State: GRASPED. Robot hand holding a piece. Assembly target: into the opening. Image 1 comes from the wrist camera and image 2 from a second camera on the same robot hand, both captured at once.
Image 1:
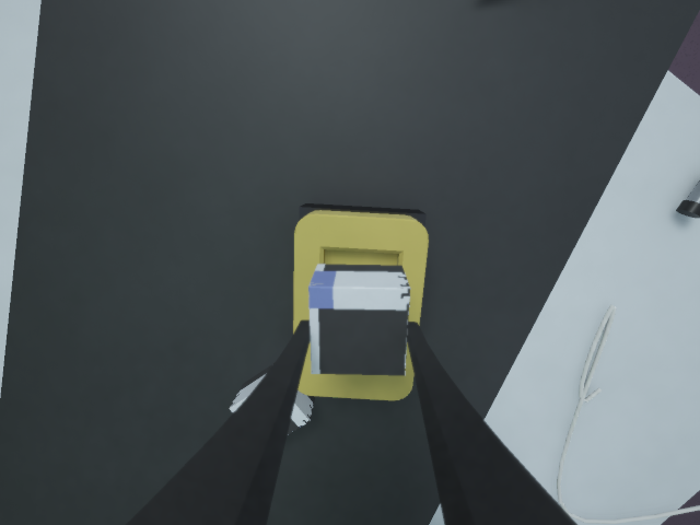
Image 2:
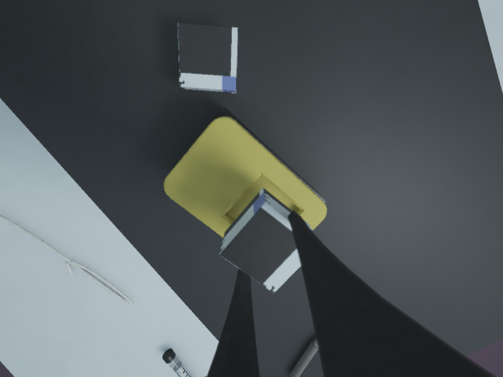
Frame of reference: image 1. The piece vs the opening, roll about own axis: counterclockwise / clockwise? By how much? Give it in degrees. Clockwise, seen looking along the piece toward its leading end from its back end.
2 degrees counterclockwise
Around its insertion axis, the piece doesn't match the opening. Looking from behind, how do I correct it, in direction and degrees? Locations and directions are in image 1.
Clockwise by 2°
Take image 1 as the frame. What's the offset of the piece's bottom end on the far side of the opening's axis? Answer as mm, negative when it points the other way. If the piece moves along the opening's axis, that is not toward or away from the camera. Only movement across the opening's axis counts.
-0.6
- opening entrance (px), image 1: x=359, y=288
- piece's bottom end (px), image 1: x=359, y=303
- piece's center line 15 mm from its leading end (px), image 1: x=358, y=317
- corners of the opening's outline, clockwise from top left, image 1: x=323, y=250, x=399, y=254, x=393, y=325, x=321, y=320
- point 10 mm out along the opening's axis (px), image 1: x=359, y=294
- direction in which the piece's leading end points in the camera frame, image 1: [0.02, -0.30, 0.95]
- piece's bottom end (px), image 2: x=266, y=227
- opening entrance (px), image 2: x=262, y=213
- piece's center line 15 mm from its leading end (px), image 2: x=268, y=238
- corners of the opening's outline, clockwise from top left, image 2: x=261, y=175, x=301, y=210, x=264, y=247, x=224, y=215
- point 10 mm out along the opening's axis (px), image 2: x=264, y=218
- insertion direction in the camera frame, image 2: [-0.05, -0.30, 0.95]
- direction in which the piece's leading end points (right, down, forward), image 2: [-0.01, -0.27, 0.96]
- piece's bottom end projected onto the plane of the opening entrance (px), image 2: x=263, y=213
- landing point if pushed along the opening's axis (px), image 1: x=359, y=287
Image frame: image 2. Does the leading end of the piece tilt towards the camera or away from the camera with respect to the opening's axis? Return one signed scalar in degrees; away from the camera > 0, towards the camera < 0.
2
